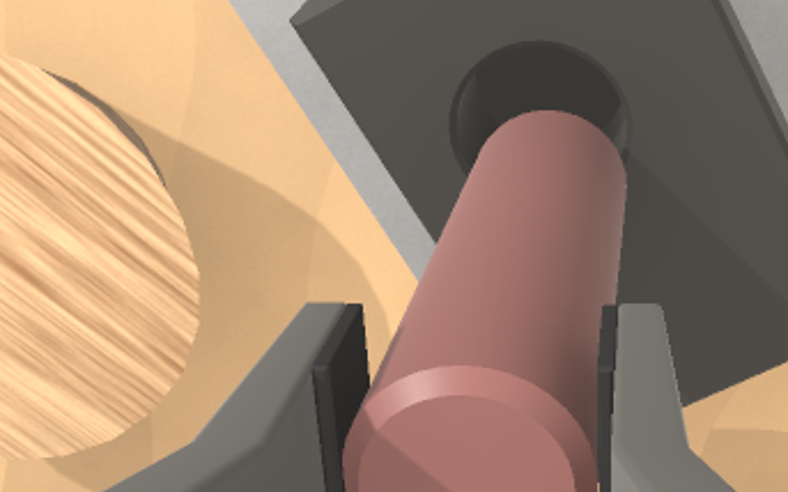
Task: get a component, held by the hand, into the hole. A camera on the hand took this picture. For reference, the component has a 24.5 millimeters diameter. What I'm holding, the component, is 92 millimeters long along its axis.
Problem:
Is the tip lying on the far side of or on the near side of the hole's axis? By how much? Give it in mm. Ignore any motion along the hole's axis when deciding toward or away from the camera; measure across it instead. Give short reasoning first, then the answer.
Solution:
Tip at [551, 181], hole at [541, 131]
Gap along the axis ≈ 0.9 mm
Pushed straight in, it lands at [551, 179]
Its miss has a component of 45.3 px to the far side
Scale that way ≈ 5.86 px/mm
Offset = 45.3 / 5.86 = 7.7 mm
=> Far side, 7.7 mm

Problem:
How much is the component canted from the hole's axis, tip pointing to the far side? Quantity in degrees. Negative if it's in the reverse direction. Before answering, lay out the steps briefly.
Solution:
If it were straight, the component would be seen about 22° from end-on
It's seen about 19° from end-on
Its back end leans 22 - 19 = 3° to the near side, so its tip points to the far side
=> 3

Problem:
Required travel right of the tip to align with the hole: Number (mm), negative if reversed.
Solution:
-2.8

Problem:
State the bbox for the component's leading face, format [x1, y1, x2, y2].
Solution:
[488, 119, 614, 240]

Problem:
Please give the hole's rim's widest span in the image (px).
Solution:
171 px

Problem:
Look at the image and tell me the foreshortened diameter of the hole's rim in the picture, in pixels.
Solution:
160 px

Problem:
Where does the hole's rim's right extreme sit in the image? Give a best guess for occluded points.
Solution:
[624, 146]

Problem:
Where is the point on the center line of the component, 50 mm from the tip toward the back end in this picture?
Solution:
[516, 308]

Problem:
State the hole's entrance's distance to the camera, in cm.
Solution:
20.0 cm

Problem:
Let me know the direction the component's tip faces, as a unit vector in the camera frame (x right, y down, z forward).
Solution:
[0.01, -0.43, 0.90]
